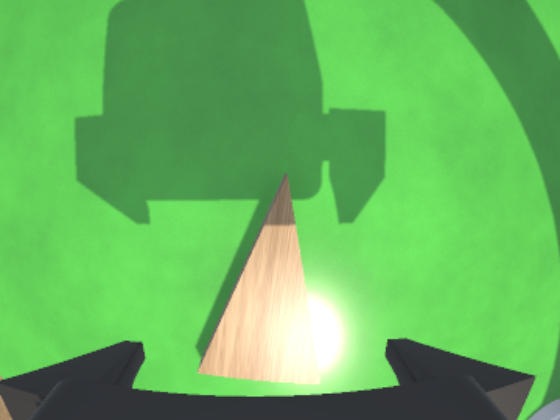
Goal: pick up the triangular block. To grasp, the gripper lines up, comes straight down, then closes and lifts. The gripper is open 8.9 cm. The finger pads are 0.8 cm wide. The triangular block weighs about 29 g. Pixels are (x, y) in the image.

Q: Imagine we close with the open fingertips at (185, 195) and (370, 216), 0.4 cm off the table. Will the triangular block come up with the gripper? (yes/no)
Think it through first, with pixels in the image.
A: Way in: clear.
The fingers overlap it by 1.0 cm from their tips.
Width at the pads: 1.1 cm
Once gripped, the pads press on it about 15° from head-on.
Weight: about 29 g
Center of mass: (267, 317), 5.7 cm horizontally from the middle of where it's gripped
The pads can hold that.
Answer: yes
